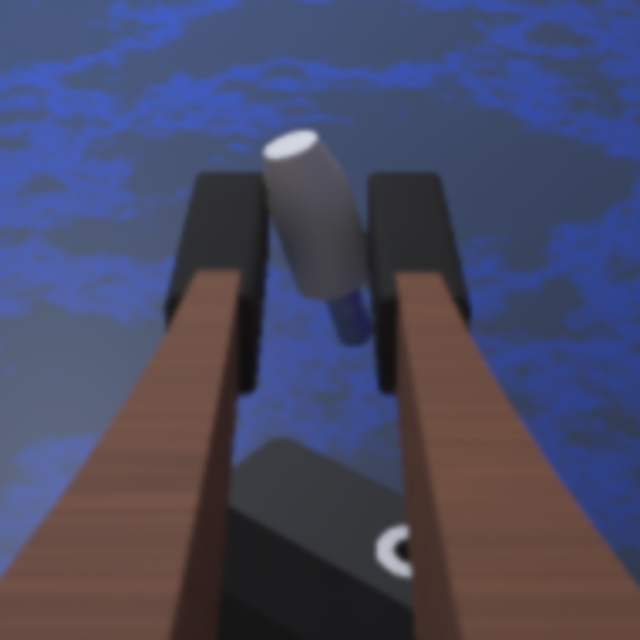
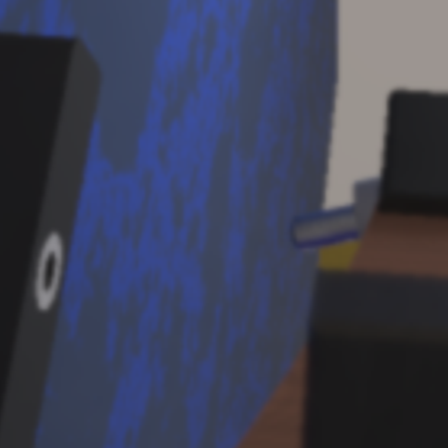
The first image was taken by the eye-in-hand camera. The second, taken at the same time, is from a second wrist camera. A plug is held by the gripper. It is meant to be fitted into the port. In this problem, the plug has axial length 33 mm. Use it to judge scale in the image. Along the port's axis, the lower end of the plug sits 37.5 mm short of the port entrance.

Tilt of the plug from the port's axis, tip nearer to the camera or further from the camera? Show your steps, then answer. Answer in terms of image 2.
If it were straight, the plug would be seen about 86° from end-on
It's seen about 77° from end-on
Its tail end leans 86 - 77 = 9° nearer to the camera, so its tip points further from the camera
Answer: Further
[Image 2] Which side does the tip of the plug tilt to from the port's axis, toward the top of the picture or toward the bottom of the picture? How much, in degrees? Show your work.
Tip at (293, 234)
10 mm back along its center line: (356, 221)
If it were straight, that would be at (358, 239)
The difference has a component of 17.7 px toward the top of the picture
At about 6.66 px/mm, that's 17.7 / 6.66 = 2.7 mm
Its tail end leans asin(2.7 / 10) = 16° that way, so its tip points toward the bottom of the picture
Answer: Down, 16°
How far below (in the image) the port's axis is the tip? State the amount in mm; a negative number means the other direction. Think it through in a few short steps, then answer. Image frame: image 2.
Tip at (293, 234), port at (49, 271)
Gap along the axis ≈ 37.5 mm
Pushed straight in, it lands at (49, 217)
Its miss has a component of 53.9 px toward the top of the picture
Scale that way ≈ 6.72 px/mm
Offset = 53.9 / 6.72 = 8.0 mm
Answer: -8.0
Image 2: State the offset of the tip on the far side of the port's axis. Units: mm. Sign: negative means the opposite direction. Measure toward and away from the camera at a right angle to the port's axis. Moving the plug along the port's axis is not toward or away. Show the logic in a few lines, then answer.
Image 2: tip at (293, 234), port at (49, 271)
Image 1: tip at (358, 339), port at (412, 550)
Let g be the gap along the axis, d the offset away from image 2's camera, and s the offset downward in image 2
s ≈ -8.0 mm
In image 2 it looks 34.9 mm out along the axis: 0.96 g + 0.27 d + 0.01 s = 34.9
In image 1 it looks -9.1 mm across the axis (right is positive): 0.4 d + 0.92 s = -9.1
Solving: g = 37.7 mm, d = -4.3 mm
Answer: -4.3
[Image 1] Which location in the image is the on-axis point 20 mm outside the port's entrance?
(415, 441)
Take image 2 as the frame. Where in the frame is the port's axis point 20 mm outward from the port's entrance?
(178, 280)
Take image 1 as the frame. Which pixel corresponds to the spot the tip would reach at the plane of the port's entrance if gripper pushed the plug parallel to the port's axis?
(355, 550)
